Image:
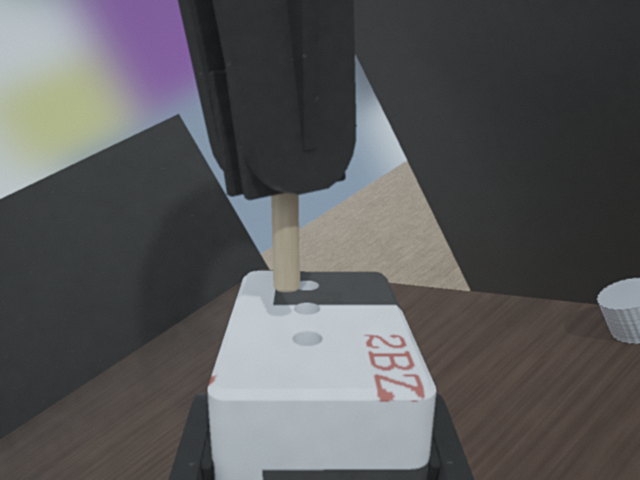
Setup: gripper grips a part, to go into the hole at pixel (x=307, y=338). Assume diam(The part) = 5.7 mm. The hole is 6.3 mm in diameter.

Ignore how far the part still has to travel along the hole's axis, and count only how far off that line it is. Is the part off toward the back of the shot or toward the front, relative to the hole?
Toward the back
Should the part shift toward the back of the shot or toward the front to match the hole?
Toward the front
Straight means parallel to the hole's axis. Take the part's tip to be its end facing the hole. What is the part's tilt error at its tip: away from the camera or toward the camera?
The tip is off by 6° toward the camera.
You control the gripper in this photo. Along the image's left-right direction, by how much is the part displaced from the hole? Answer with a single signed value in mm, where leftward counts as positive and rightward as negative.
+4.3 mm
